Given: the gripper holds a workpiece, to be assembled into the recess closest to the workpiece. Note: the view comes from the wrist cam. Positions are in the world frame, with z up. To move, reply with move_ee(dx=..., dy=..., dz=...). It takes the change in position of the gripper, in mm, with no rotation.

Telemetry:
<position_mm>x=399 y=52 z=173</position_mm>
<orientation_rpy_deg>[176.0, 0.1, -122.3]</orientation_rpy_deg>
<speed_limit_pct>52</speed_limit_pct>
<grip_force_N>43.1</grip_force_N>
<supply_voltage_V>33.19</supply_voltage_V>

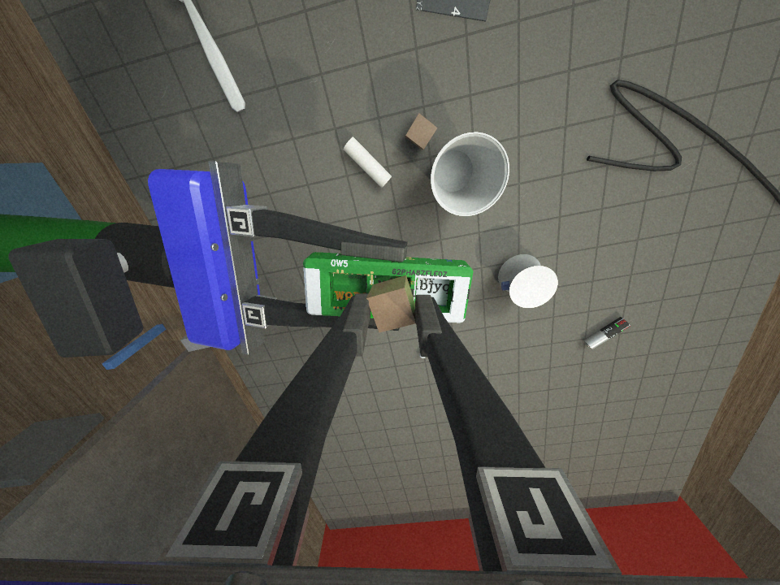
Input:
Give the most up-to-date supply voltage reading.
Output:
33.19 V
